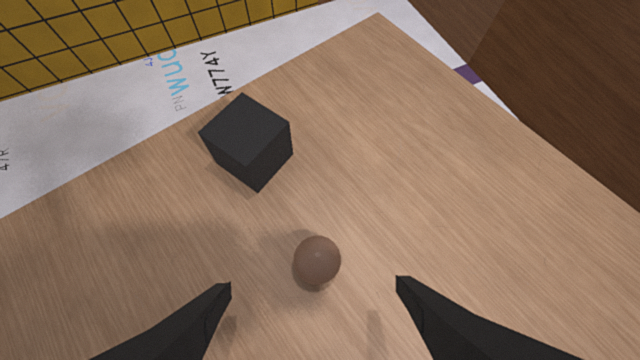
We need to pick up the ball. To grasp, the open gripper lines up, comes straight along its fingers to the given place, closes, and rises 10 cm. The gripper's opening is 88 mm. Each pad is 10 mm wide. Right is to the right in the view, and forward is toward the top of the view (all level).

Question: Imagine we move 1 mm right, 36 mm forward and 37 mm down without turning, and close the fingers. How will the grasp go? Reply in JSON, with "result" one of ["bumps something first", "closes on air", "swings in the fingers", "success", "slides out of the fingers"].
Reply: {"result": "slides out of the fingers"}

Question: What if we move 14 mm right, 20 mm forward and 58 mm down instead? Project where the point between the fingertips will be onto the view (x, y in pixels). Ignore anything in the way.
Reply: [333, 267]

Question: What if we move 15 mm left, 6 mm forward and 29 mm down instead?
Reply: [289, 282]

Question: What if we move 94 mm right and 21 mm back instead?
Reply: [496, 329]

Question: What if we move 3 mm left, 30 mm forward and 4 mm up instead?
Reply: [309, 229]

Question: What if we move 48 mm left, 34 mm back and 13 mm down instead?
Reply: [221, 357]

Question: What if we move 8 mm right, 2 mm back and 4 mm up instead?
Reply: [329, 289]

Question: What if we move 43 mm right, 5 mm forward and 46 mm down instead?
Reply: [377, 287]

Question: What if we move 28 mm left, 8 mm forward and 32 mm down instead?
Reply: [270, 278]
